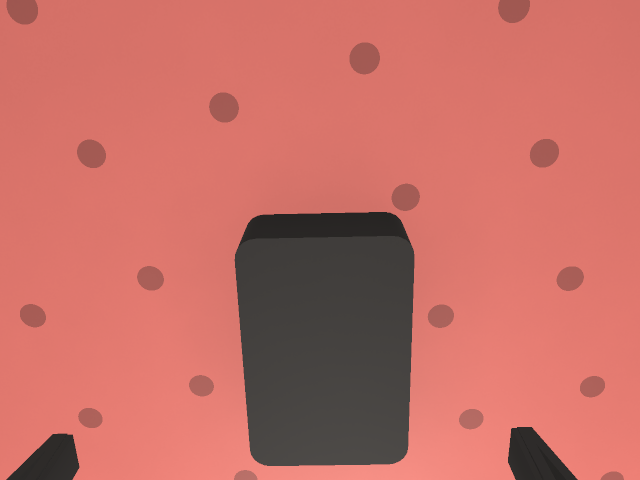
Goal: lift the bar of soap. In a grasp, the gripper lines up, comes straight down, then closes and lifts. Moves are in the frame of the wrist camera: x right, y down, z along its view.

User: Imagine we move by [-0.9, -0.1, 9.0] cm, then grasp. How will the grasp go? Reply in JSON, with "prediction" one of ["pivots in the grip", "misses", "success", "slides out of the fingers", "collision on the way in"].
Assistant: {"prediction": "success"}
